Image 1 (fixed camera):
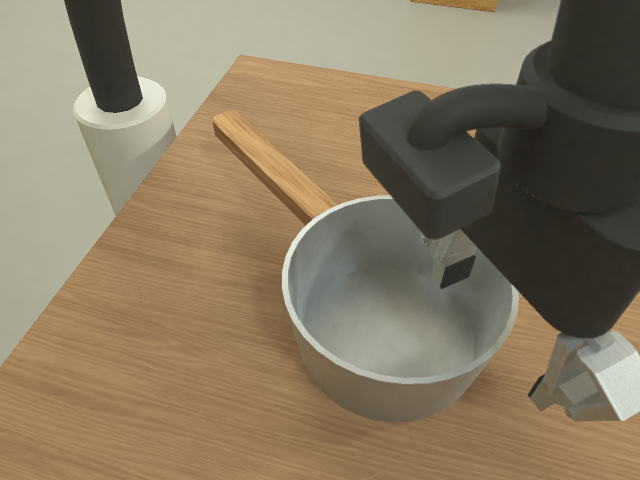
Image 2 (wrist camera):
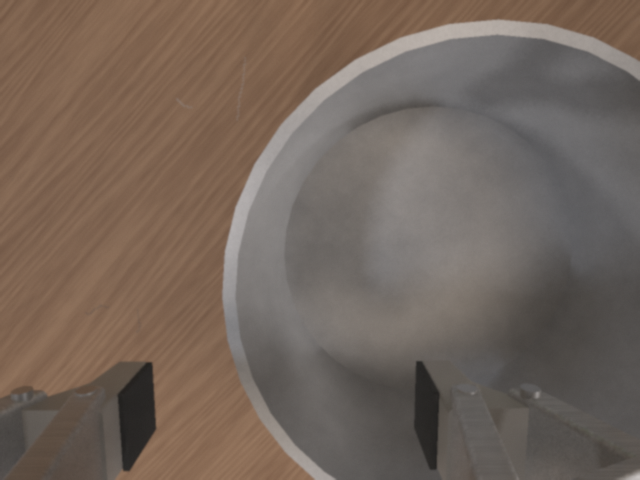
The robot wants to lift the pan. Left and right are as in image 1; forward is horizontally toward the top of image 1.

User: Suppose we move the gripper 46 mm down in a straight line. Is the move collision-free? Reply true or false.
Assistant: true
